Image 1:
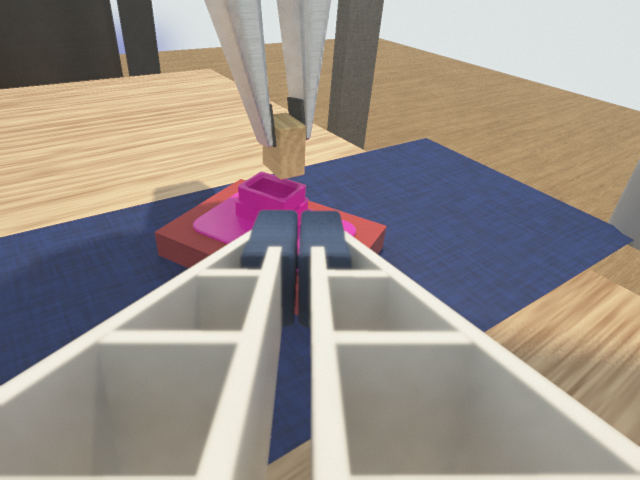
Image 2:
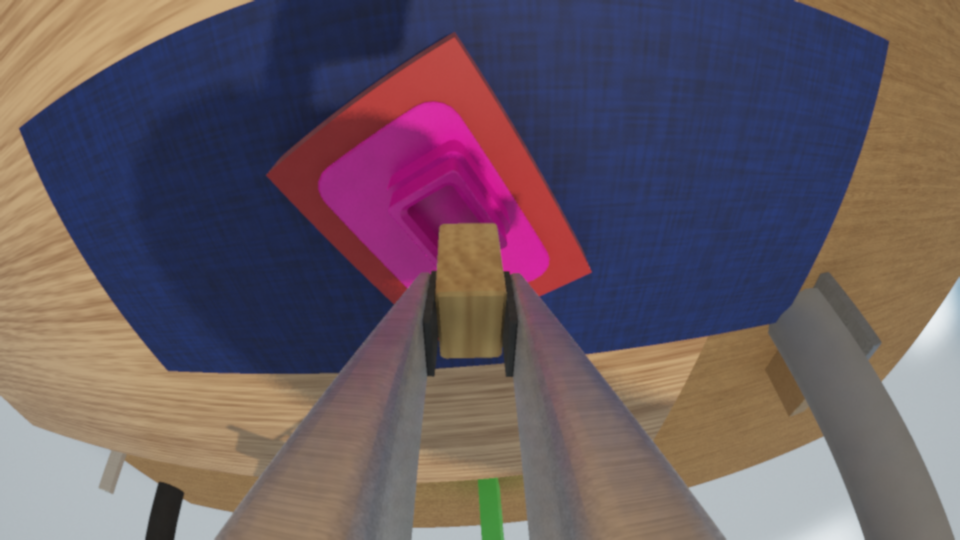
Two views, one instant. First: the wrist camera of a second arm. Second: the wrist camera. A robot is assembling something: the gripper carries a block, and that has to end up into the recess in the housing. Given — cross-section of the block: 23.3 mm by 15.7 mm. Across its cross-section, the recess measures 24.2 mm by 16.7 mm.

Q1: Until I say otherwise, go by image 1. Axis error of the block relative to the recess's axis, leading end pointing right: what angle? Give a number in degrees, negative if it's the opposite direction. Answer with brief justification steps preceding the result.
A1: Leading end at (283, 169)
20 mm back along its center line: (283, 135)
If it were straight, that would be at (284, 135)
The difference has a component of 0.6 px left
At about 1.86 px/mm, that's 0.6 / 1.86 = 0.3 mm
Its back end leans asin(0.3 / 20) = 1° that way, so its leading end points right
So: 1
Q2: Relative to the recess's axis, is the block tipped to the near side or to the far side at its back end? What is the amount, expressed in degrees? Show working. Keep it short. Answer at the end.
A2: If it were straight, the block would be seen about 65° from end-on
It's seen about 65° from end-on
Its back end leans 65 - 65 = 0°
So: 0°
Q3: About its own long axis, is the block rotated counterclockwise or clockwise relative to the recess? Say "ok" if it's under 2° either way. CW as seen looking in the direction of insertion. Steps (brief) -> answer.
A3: Across its leading end, its midline runs from (271, 171) to (294, 167)
Matched to the recess, that would run from (276, 174) to (289, 165)
So it's rolled about 31° clockwise
So: Clockwise
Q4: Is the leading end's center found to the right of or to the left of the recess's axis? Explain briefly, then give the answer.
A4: Leading end at (283, 169), recess at (272, 185)
Gap along the axis ≈ 10.3 mm
Pushed straight in, it lands at (282, 185)
Its miss has a component of 10.4 px right
Scale that way ≈ 1.74 px/mm
Offset = 10.4 / 1.74 = 6.0 mm
So: Right
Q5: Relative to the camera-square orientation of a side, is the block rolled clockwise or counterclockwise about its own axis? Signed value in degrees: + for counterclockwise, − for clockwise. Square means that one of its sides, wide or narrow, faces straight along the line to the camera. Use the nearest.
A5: 27
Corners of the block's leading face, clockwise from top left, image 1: (263, 164), (285, 160), (303, 174), (280, 179)
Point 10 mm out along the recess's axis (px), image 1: (272, 169)
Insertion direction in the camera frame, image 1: [-0.07, 0.82, 0.57]
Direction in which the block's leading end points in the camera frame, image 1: [-0.05, 0.82, 0.56]
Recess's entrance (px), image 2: (449, 228)
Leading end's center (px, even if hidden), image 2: (468, 256)
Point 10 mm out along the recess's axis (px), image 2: (449, 248)
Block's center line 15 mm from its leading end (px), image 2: (469, 291)
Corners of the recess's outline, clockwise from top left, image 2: (404, 213), (450, 186), (492, 243), (448, 265)
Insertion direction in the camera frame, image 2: [-0.06, -0.65, 0.76]
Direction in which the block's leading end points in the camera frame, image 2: [-0.04, -0.64, 0.77]
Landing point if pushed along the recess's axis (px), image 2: (467, 235)
